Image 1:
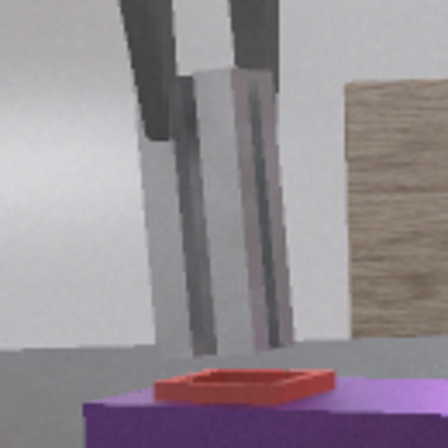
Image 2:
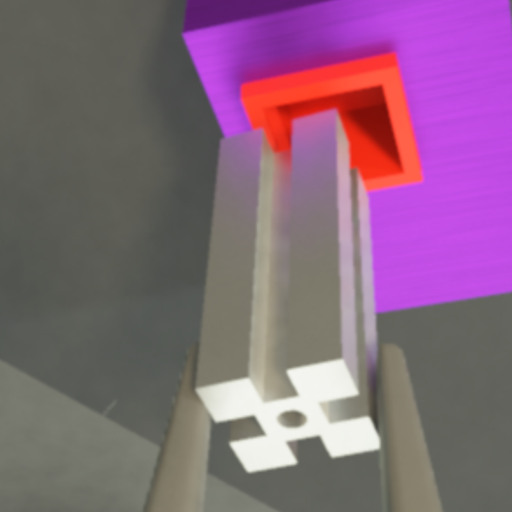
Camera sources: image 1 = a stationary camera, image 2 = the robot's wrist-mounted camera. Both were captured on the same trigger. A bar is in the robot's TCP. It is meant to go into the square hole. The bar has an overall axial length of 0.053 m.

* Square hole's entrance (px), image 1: (245, 376)
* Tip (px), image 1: (227, 352)
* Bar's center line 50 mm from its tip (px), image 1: (204, 89)
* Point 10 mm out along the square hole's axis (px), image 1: (243, 325)
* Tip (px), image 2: (296, 169)
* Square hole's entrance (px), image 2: (335, 141)
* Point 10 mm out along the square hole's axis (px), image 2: (336, 182)
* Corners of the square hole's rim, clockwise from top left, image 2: (262, 108), (382, 83), (404, 173), (293, 193)
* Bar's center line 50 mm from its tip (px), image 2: (292, 403)
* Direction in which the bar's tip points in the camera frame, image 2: [0.01, -0.73, 0.69]
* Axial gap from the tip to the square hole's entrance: 5.3 mm
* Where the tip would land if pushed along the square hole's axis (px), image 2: (296, 148)
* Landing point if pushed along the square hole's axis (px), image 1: (228, 380)
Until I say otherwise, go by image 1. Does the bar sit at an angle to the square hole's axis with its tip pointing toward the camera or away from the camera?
Toward
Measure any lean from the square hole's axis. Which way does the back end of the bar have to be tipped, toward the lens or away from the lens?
Toward the lens
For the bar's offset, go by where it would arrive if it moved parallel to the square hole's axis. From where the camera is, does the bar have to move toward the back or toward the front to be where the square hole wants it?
back
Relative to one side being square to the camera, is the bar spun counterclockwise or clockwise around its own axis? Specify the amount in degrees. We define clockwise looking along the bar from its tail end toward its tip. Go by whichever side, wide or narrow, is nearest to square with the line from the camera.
Clockwise, 24.3°
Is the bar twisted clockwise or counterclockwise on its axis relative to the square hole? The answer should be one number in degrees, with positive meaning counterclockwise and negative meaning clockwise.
3.6
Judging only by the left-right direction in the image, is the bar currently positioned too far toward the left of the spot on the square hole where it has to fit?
Yes
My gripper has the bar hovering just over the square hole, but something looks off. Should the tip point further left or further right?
Further left.
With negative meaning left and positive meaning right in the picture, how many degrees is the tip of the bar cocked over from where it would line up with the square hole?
3.1°
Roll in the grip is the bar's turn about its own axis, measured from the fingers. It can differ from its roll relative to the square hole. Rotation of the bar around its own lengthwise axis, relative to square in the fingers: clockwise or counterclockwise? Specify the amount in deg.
Counterclockwise, 18.8°
